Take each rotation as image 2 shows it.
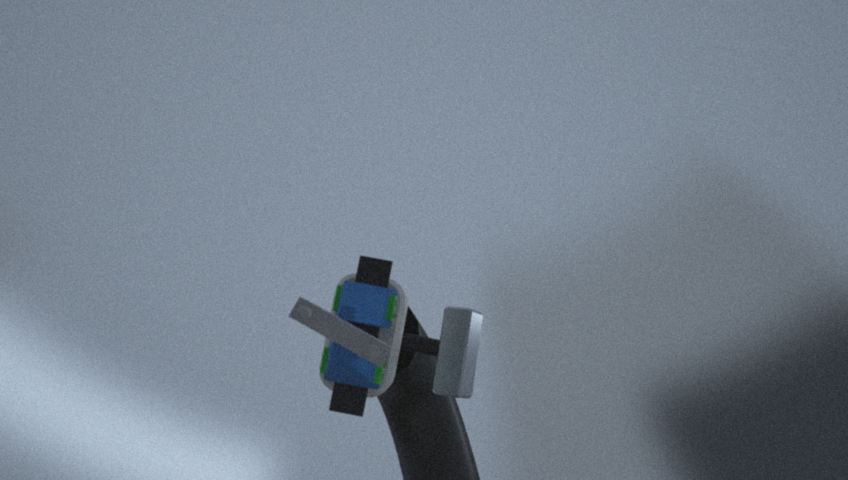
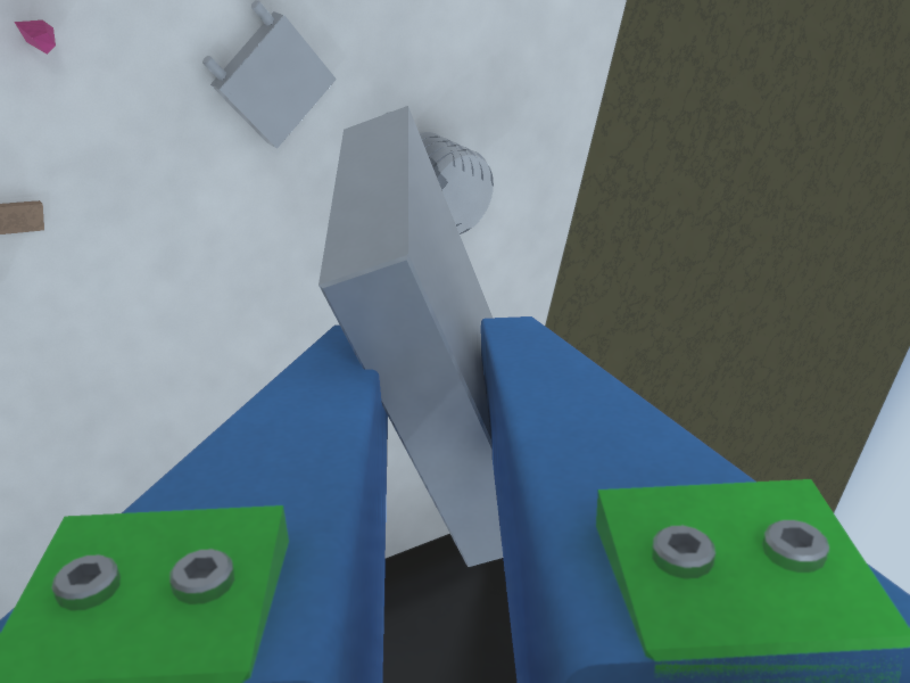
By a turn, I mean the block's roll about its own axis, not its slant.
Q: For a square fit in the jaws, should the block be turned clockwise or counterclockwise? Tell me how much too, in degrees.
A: Clockwise, 18 degrees
